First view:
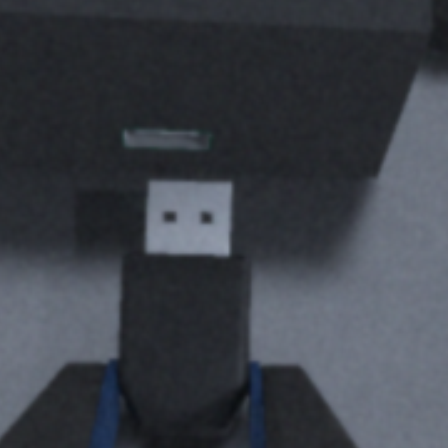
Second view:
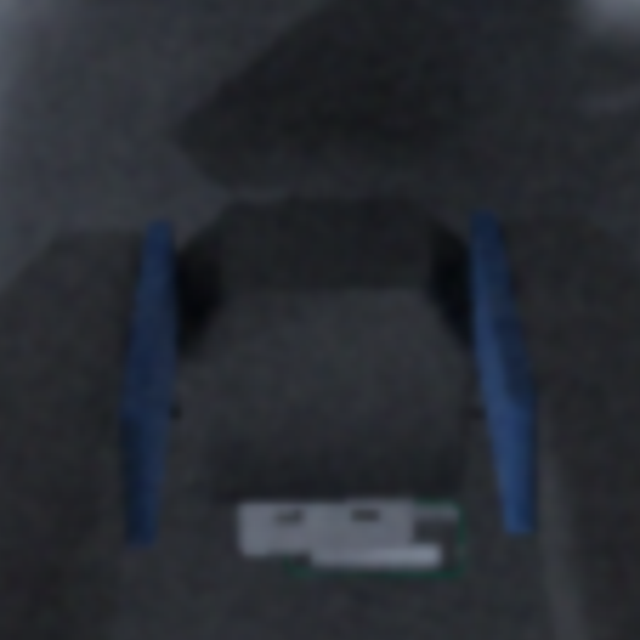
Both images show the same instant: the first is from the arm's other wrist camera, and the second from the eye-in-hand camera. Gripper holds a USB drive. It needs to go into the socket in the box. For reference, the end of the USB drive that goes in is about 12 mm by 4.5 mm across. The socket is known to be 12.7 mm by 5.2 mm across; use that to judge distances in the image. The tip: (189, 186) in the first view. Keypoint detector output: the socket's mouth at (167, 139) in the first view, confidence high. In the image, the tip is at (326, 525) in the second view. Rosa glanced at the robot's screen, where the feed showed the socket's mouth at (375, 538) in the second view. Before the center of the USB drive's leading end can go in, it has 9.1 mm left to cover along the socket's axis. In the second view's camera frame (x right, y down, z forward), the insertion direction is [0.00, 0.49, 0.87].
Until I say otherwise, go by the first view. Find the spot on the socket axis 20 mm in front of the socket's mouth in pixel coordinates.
(163, 262)

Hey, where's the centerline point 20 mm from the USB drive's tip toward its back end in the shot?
(185, 317)

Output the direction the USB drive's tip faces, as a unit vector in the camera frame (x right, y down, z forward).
[0.02, -0.98, 0.20]

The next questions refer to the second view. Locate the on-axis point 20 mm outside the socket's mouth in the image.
(377, 420)

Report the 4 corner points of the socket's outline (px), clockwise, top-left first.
(290, 506), (459, 507), (460, 571), (289, 570)

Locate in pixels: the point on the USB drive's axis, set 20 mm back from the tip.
(325, 383)

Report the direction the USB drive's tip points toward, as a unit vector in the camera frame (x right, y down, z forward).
[-0.01, 0.54, 0.84]

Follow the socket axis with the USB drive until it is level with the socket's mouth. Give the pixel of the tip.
(327, 575)

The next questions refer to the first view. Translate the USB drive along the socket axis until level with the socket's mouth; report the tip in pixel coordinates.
(191, 130)

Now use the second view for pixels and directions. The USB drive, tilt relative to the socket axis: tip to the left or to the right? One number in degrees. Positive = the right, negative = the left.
0

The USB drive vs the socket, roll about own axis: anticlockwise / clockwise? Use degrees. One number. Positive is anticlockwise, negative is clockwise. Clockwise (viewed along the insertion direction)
2

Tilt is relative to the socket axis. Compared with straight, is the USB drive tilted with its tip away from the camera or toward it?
It's tilted with its tip toward the camera.

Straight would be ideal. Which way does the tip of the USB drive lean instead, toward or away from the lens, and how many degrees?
Toward the lens, 3°

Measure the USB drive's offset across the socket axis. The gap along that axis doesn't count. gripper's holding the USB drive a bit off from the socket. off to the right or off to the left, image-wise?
to the left

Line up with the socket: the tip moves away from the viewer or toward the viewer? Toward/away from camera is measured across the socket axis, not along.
Away

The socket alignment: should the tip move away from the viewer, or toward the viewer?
Away

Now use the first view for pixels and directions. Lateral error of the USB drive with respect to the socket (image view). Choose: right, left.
Right
